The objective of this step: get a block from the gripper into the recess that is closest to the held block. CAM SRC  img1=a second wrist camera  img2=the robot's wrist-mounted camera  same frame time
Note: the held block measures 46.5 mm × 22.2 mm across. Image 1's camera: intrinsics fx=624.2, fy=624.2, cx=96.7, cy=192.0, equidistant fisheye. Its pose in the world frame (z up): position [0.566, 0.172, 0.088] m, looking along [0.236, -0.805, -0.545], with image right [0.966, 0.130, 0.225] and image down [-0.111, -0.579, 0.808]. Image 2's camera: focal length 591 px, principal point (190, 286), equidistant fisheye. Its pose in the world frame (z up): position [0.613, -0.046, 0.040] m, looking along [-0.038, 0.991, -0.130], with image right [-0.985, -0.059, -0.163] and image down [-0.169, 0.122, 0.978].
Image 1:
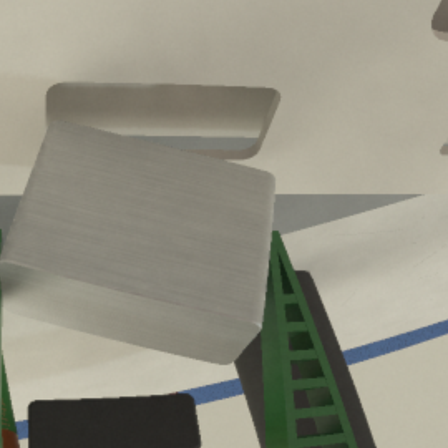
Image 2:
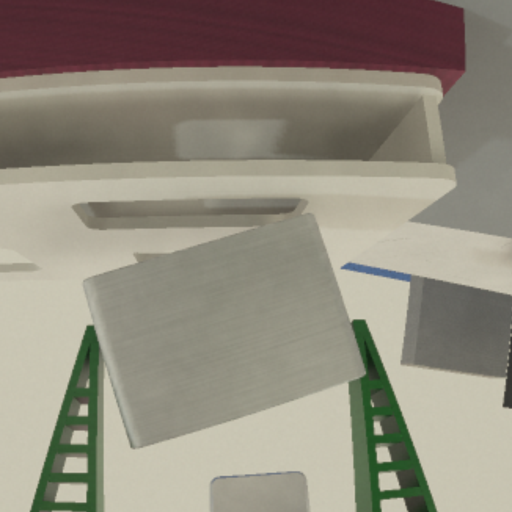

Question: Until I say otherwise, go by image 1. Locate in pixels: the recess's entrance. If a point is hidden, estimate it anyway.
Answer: (161, 124)
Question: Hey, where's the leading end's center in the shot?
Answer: (155, 177)
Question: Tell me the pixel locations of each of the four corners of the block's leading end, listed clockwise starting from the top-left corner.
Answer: (49, 116), (279, 173), (247, 231), (46, 182)
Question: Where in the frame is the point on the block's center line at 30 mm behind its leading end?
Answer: (126, 305)
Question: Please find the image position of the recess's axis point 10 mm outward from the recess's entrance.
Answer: (166, 161)
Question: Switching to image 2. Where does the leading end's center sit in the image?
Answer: (198, 255)
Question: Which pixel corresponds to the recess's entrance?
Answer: (190, 214)
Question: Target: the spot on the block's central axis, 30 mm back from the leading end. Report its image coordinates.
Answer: (242, 396)
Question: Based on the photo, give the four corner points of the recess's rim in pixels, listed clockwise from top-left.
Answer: (68, 203), (312, 198), (292, 226), (89, 230)
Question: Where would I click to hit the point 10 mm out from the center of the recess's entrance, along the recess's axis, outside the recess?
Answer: (191, 260)
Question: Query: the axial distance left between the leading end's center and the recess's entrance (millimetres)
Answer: 10.0 mm
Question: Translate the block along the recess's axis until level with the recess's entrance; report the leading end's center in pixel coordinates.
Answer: (197, 207)
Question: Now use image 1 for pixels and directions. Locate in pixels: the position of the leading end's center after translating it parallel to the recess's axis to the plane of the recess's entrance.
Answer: (151, 140)
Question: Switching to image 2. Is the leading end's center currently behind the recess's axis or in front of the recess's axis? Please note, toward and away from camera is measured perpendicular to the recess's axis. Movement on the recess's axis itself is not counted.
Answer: in front
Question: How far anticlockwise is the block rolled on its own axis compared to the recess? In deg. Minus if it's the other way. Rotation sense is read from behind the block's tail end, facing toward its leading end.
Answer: -1
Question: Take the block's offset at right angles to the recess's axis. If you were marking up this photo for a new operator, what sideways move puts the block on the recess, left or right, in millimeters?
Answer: Left, 1.4 mm
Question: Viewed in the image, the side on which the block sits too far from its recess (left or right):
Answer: Right
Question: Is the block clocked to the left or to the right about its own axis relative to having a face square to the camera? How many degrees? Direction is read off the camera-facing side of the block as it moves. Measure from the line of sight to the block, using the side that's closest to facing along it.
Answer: right, 5 degrees
